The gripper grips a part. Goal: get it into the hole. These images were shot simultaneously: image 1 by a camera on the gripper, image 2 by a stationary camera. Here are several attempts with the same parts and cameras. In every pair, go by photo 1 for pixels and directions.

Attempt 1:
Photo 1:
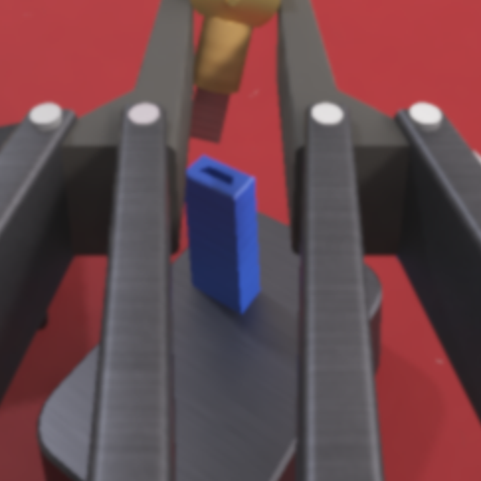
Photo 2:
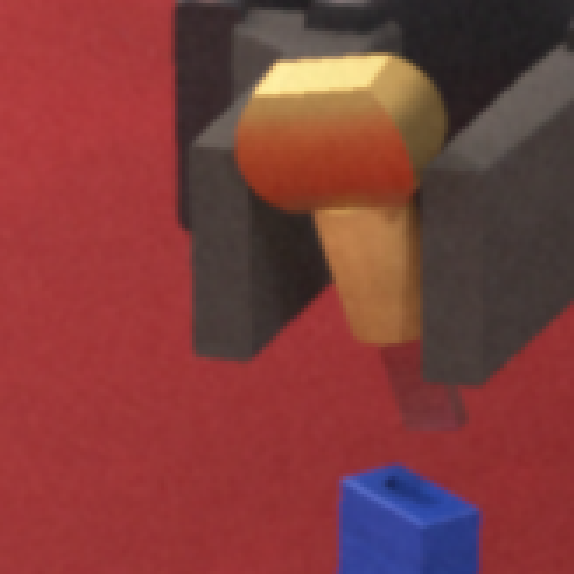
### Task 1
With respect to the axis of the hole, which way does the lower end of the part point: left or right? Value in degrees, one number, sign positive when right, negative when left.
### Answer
-15
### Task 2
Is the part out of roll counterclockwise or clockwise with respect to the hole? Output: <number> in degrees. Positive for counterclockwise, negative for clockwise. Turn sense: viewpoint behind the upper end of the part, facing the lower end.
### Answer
30
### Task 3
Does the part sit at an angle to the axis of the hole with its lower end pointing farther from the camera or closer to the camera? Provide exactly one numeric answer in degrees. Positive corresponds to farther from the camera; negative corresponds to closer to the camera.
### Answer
-11
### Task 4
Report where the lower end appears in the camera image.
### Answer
(203, 138)
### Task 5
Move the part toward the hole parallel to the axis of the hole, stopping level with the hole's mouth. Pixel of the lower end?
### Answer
(205, 170)

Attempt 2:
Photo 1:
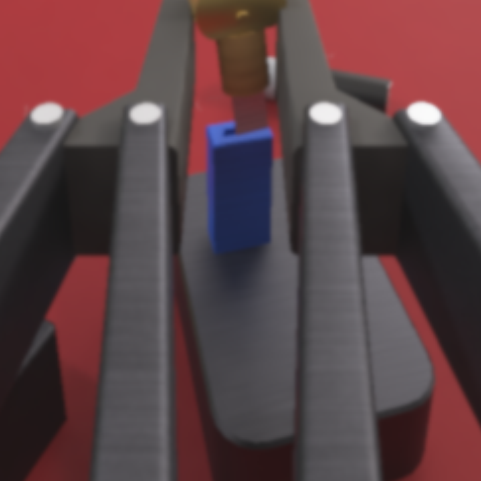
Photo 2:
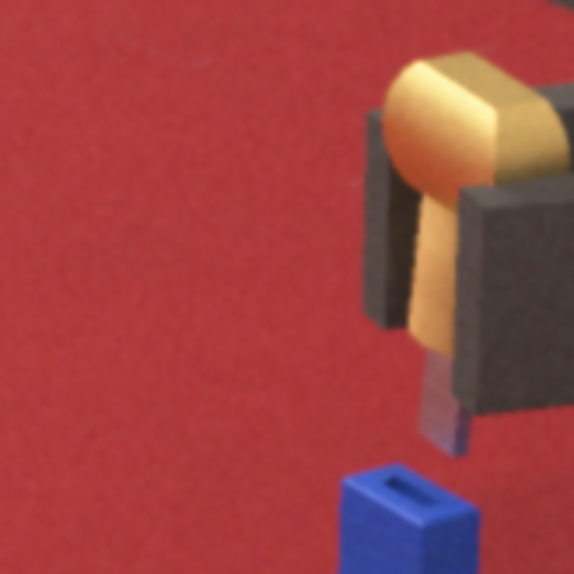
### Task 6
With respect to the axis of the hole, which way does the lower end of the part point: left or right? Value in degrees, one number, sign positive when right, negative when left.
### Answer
6
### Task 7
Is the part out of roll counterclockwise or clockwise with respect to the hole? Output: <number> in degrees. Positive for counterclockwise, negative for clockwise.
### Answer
-1
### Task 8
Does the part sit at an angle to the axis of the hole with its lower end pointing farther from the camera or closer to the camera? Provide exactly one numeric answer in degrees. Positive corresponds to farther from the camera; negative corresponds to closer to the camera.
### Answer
2
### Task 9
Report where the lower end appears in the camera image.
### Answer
(251, 130)
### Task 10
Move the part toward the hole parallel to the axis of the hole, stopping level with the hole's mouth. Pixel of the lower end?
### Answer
(251, 143)
